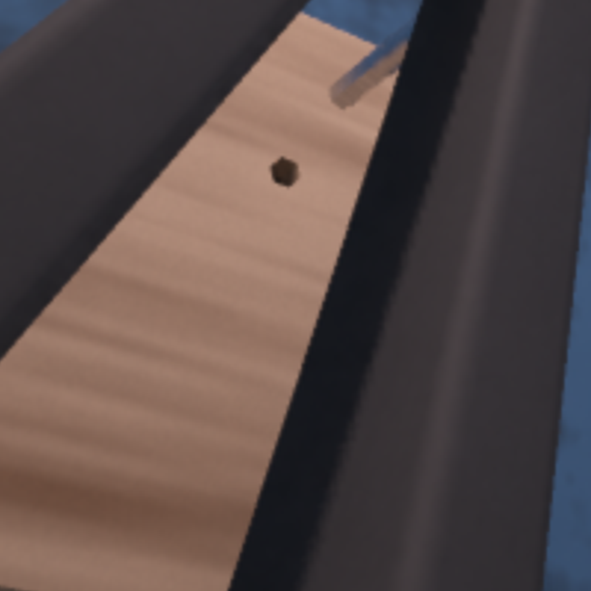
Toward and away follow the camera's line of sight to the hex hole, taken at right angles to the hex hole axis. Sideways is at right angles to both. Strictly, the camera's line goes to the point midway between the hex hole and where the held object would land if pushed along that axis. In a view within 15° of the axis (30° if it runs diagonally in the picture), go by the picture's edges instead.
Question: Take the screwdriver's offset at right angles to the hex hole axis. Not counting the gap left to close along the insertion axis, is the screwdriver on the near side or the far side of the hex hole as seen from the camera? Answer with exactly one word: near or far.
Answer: far
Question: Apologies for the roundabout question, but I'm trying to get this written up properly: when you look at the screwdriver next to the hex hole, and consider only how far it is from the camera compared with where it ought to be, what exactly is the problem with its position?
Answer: It's too far from the camera
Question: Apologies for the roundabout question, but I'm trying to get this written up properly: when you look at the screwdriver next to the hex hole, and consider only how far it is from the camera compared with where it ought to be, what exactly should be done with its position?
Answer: Move it closer to the camera
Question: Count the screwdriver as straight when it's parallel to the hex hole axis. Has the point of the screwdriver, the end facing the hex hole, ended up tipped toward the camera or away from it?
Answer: Toward the camera
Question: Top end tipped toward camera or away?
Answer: away
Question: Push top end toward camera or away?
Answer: toward
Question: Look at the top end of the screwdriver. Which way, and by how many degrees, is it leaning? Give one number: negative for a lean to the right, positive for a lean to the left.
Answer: -5°
